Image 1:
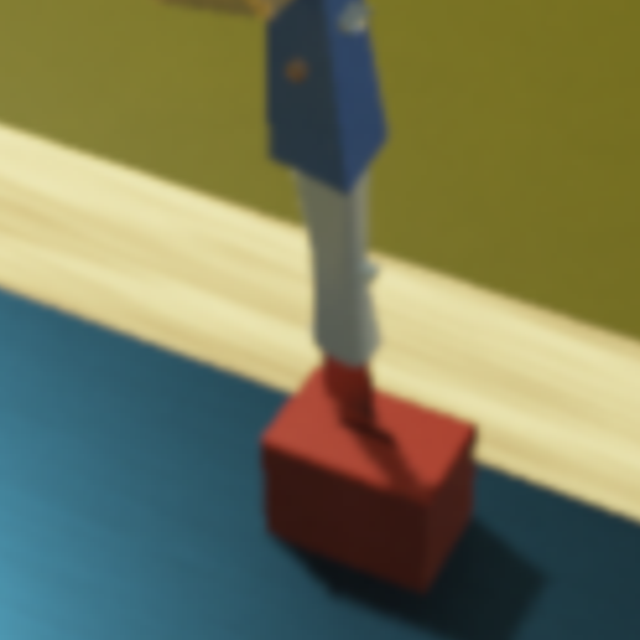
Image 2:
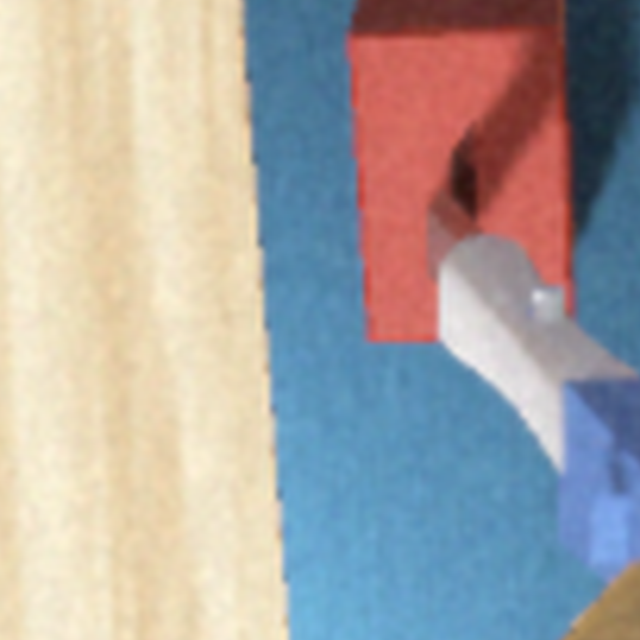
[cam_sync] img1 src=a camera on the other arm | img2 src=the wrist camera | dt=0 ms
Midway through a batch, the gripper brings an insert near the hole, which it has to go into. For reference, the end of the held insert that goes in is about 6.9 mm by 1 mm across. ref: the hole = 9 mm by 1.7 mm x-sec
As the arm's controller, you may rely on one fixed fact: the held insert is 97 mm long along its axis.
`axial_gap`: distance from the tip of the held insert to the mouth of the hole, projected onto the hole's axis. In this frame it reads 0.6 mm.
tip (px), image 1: [353, 406]
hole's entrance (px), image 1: [370, 430]
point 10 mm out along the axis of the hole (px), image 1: [370, 368]
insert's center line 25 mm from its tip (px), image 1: [341, 287]
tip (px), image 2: [433, 239]
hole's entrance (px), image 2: [463, 188]
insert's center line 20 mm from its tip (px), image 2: [503, 317]
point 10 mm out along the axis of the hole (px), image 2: [458, 237]
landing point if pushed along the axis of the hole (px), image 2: [433, 236]
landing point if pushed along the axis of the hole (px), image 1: [353, 409]
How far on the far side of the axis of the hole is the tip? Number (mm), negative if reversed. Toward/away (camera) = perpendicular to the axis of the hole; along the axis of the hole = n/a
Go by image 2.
3
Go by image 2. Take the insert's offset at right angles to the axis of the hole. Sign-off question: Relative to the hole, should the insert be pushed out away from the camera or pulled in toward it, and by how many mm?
In toward the camera, 3 mm
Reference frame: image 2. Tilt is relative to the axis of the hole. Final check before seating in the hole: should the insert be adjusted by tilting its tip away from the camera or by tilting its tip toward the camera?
It should be adjusted by tilting its tip 6° toward the camera.
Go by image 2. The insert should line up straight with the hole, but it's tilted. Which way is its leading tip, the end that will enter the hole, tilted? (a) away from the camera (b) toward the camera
a
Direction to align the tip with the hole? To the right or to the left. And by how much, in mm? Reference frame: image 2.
2 mm right
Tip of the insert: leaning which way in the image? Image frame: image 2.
Left
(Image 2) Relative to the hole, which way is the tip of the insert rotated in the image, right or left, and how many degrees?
Left, 14 degrees
